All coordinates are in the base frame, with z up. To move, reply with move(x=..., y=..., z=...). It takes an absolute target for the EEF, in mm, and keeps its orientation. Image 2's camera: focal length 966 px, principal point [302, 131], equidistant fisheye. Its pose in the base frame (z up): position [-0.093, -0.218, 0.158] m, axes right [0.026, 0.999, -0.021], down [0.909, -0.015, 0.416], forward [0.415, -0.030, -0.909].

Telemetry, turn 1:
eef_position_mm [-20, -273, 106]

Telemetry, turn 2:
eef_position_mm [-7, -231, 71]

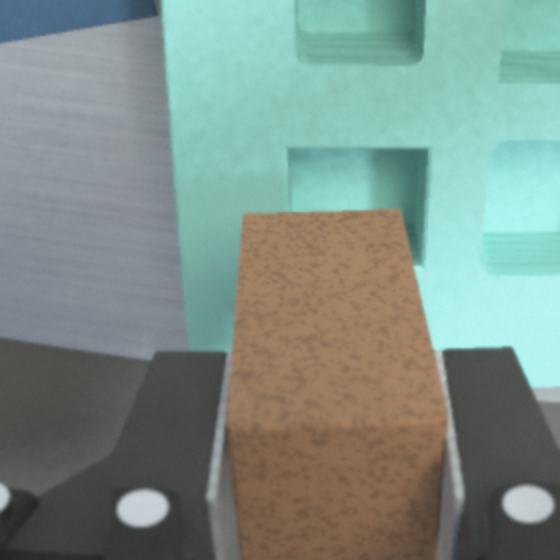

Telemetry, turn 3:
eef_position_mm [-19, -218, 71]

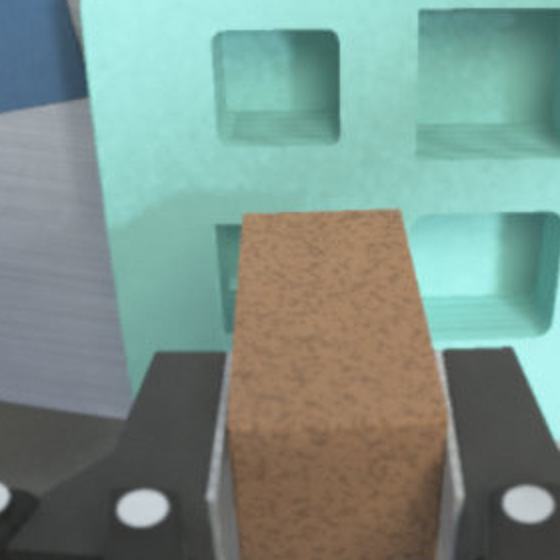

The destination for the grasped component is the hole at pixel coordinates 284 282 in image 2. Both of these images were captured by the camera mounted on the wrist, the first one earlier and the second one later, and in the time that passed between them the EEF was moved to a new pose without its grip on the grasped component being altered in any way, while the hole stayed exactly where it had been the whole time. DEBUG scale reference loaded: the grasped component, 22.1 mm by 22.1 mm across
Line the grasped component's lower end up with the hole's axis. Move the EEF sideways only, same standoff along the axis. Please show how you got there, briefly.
Now at [-19, -218, 71]
Move by [16, -7, 0]
x: -19 + 16 = -3
y: -218 - 7 = -225
z: 71 + 0 = 71
Final answer: move(x=-3, y=-225, z=71)
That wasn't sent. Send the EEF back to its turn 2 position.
move(x=-7, y=-231, z=71)
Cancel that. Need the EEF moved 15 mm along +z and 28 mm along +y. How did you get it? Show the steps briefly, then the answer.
Now at [-19, -218, 71]
Move by [0, 28, 15]
x: -19 + 0 = -19
y: -218 + 28 = -190
z: 71 + 15 = 86
Final answer: move(x=-19, y=-190, z=86)
